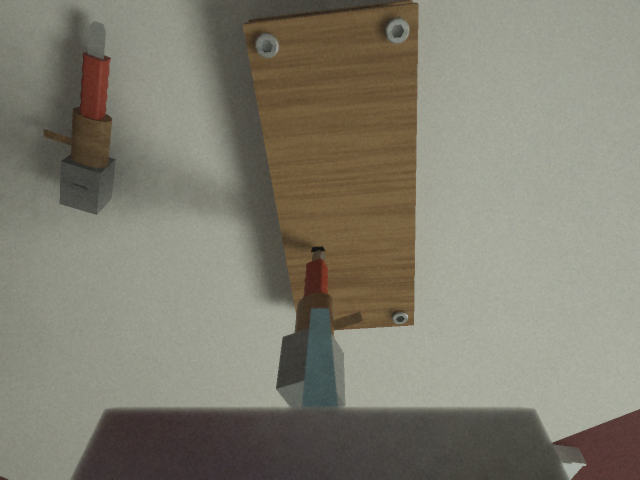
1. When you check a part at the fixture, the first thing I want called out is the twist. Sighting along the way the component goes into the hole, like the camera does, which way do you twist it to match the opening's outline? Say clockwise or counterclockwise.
clockwise
